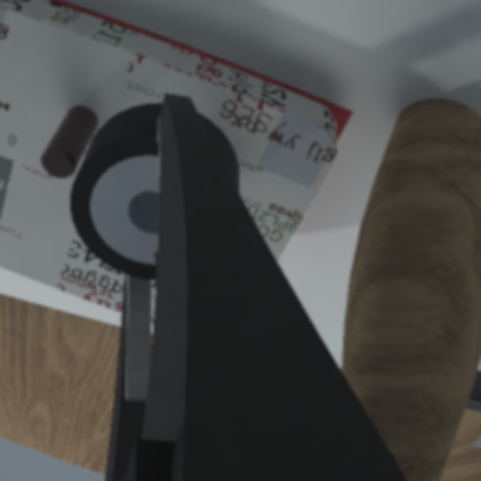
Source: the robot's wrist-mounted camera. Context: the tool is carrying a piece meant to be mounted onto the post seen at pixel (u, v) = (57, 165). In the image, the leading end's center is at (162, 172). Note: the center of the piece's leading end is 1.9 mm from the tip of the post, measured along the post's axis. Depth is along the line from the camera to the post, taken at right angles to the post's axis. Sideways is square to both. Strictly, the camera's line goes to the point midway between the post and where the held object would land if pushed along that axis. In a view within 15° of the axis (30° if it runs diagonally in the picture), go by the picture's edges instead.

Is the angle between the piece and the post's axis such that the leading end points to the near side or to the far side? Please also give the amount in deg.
6° to the far side

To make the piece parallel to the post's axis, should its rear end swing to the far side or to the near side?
Far side
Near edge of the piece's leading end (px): (193, 108)

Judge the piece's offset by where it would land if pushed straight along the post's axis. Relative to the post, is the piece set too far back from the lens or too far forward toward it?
Too far forward toward the lens, 10.8 mm.
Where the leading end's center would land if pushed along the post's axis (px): (163, 167)

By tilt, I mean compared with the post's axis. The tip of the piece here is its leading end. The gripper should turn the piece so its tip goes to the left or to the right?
So the tip goes to the right.
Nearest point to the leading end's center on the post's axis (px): (54, 170)
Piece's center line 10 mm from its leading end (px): (156, 197)
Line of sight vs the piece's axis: 29°
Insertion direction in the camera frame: [0.20, -0.58, 0.79]
